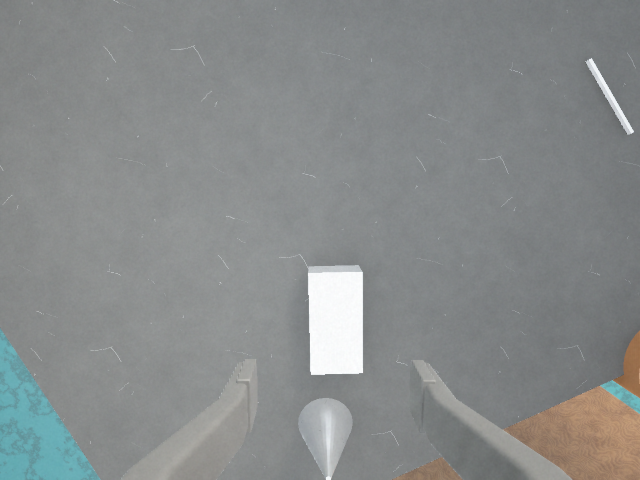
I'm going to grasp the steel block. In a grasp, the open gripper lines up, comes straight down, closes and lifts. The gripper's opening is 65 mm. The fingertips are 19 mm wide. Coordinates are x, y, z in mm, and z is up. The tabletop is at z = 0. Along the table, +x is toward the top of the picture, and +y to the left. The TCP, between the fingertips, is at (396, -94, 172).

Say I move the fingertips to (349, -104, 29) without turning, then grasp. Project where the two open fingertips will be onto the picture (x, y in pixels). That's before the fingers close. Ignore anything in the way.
(296, 344) and (375, 344)

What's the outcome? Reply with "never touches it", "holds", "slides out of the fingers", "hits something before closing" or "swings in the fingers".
never touches it

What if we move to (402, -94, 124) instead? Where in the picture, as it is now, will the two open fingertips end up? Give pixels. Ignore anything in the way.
(269, 327) and (387, 327)

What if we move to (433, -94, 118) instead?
(268, 269) and (385, 270)

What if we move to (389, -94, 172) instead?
(257, 398) and (408, 398)
